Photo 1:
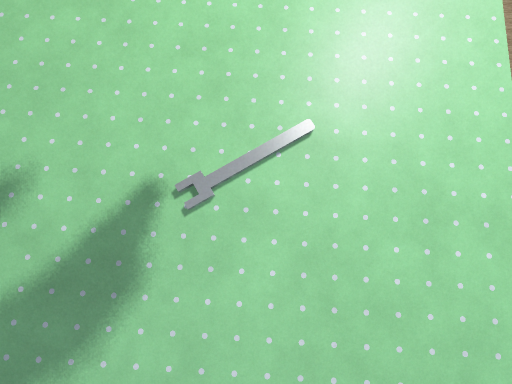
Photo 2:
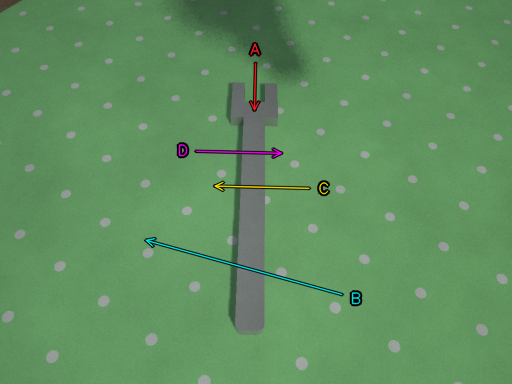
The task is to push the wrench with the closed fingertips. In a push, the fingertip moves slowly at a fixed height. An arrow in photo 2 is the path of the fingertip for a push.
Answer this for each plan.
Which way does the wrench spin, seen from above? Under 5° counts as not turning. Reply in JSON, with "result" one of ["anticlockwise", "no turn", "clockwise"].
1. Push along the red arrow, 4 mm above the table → {"result": "no turn"}
